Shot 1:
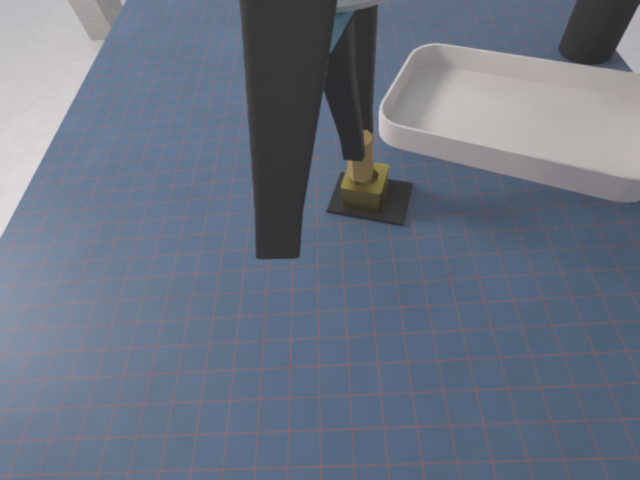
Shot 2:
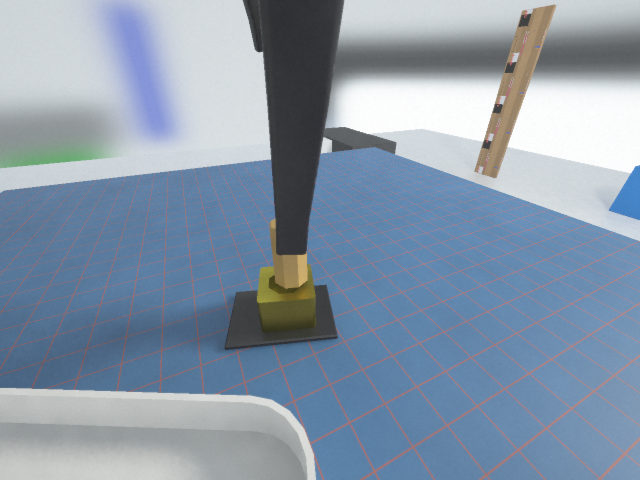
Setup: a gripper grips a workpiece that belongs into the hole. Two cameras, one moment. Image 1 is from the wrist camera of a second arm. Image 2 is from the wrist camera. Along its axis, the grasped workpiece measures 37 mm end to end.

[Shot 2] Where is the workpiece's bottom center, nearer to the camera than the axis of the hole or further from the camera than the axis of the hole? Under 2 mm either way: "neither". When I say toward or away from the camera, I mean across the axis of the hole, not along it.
neither
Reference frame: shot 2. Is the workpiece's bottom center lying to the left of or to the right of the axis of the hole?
right
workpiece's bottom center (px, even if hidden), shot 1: [360, 173]
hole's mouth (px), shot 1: [365, 176]
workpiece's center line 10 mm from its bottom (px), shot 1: [360, 164]
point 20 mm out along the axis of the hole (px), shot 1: [364, 157]
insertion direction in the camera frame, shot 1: [0.10, 0.56, 0.82]
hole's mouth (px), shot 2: [286, 281]
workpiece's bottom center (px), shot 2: [291, 278]
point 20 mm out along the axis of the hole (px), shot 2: [283, 253]
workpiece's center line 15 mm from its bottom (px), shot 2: [289, 257]
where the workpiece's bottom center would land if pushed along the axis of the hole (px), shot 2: [291, 280]
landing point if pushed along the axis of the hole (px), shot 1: [361, 175]
